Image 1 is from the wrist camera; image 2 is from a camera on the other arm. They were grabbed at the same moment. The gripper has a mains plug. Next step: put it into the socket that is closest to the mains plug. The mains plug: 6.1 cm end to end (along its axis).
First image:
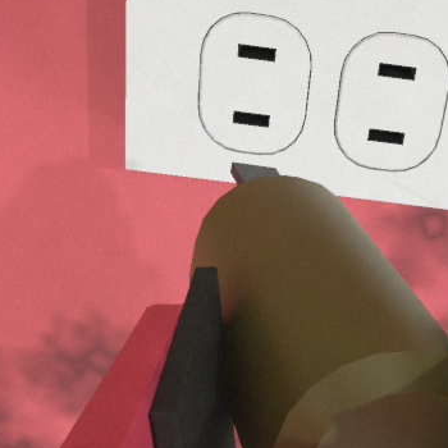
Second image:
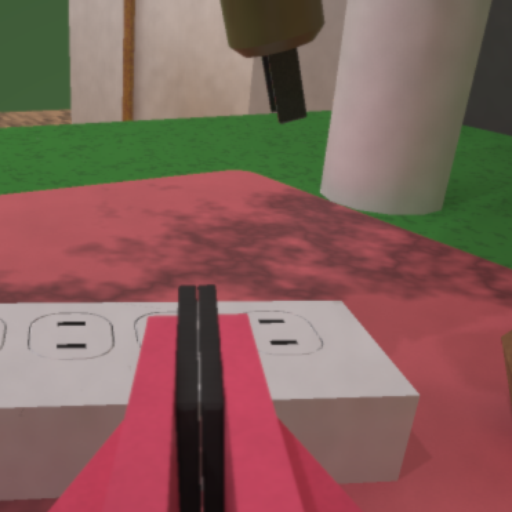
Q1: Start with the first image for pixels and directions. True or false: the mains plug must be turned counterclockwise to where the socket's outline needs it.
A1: True
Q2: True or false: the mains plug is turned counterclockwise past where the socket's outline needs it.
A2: False
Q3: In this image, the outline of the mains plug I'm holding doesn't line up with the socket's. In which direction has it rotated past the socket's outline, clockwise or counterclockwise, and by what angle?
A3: Clockwise, 7°.
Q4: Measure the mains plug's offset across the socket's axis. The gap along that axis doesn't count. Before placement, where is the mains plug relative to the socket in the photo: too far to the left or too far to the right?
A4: It's too far to the right.
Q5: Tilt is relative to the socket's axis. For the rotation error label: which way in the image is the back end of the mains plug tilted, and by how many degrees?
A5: Right, 17°
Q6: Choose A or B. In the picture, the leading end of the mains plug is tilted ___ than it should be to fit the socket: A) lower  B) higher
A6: B
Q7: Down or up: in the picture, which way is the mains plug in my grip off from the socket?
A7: down
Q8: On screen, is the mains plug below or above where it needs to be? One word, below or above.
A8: below
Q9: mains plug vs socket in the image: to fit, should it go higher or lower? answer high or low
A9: high
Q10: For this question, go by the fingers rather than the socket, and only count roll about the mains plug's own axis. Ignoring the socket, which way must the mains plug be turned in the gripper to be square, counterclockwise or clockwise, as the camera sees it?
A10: It must be turned counterclockwise in the gripper.
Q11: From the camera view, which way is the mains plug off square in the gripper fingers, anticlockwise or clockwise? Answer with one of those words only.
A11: clockwise
